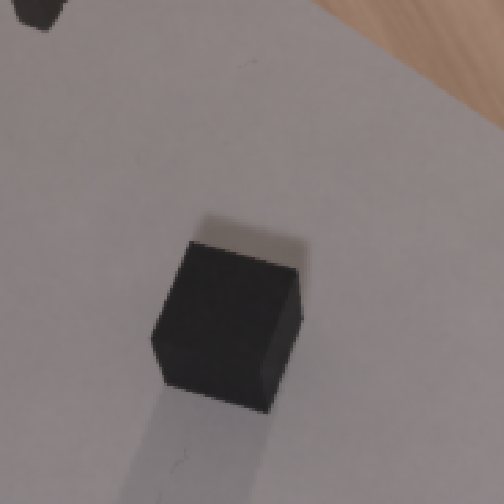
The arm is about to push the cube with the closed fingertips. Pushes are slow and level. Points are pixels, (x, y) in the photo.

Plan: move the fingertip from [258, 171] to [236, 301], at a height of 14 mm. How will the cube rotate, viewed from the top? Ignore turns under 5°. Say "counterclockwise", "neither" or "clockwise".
neither
